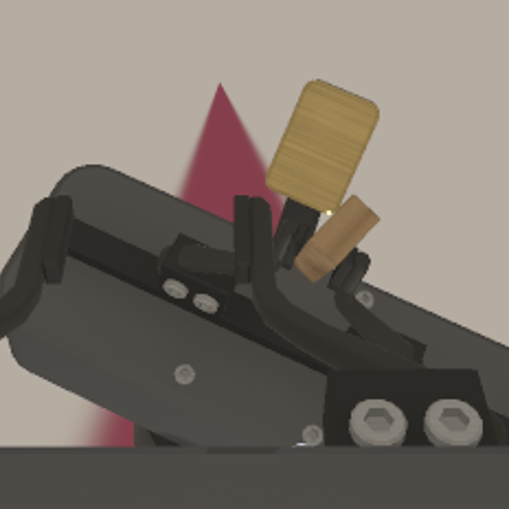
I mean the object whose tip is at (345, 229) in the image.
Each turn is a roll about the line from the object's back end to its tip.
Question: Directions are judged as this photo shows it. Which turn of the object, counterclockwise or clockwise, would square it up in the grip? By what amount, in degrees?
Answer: counterclockwise, 19 degrees
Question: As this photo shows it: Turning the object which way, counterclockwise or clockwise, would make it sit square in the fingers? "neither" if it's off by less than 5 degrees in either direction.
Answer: counterclockwise
